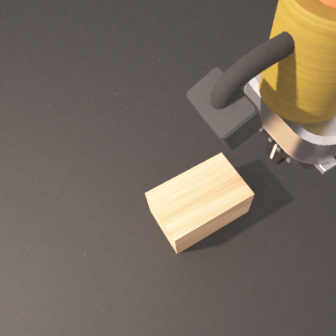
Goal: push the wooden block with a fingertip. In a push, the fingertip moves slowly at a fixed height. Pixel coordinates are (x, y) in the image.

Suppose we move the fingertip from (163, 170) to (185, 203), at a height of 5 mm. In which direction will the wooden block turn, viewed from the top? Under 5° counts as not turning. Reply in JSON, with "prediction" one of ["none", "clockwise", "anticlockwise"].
{"prediction": "anticlockwise"}
